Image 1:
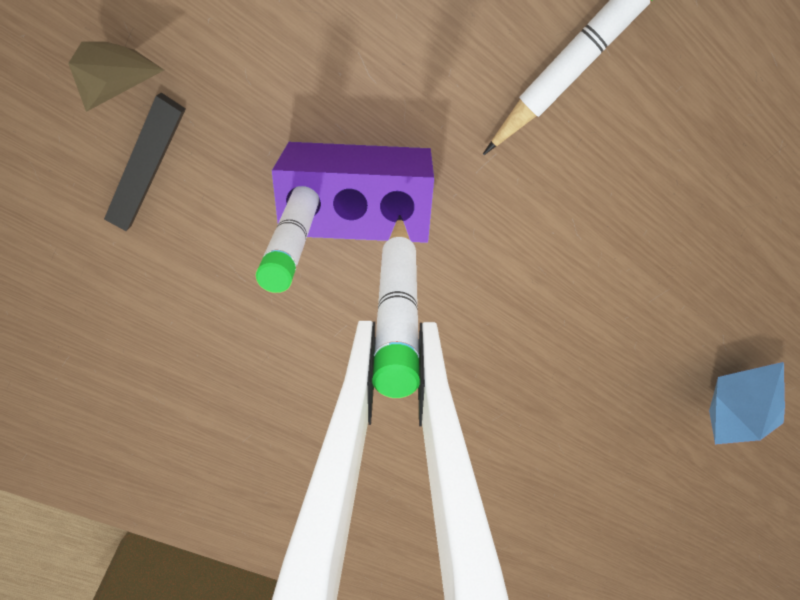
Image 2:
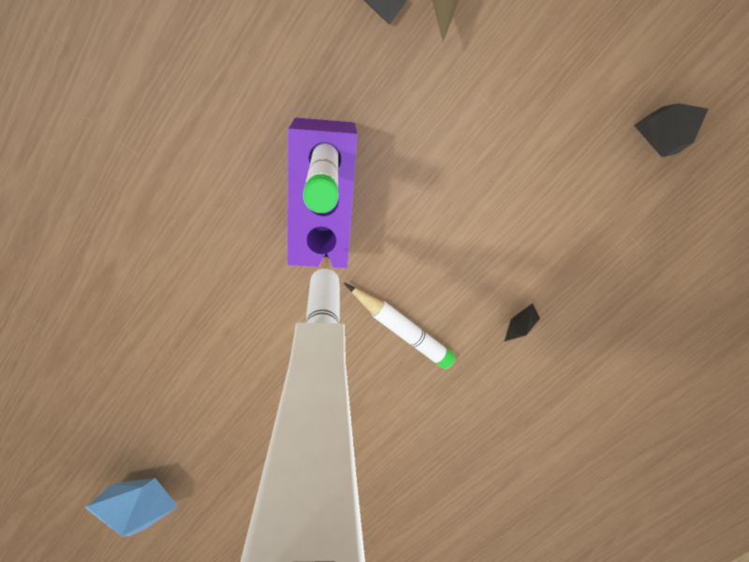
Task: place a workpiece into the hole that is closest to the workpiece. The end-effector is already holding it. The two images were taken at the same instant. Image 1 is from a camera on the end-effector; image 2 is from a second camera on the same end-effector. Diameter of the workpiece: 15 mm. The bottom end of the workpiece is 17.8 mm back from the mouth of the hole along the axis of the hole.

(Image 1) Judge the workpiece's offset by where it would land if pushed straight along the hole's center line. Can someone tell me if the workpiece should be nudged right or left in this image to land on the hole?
It should be nudged left.
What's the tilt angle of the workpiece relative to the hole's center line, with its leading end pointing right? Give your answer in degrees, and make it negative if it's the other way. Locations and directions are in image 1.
0.0
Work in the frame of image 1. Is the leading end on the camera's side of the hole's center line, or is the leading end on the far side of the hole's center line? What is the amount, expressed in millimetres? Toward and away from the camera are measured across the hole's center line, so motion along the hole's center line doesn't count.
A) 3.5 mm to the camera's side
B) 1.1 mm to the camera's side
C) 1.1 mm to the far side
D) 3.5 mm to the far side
A
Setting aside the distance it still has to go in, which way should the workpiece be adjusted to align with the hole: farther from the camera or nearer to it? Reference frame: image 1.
Farther
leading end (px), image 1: x=399, y=216
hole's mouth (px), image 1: x=397, y=206
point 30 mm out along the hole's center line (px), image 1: x=396, y=234
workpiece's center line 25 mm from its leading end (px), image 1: x=399, y=240
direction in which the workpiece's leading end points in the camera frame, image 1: [0.03, -0.59, 0.81]
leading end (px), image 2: x=326, y=254
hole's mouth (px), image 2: x=321, y=240
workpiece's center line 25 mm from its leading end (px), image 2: x=325, y=273
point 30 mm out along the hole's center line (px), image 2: x=319, y=260
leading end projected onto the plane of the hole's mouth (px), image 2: x=327, y=243
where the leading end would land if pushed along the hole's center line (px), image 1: x=400, y=201
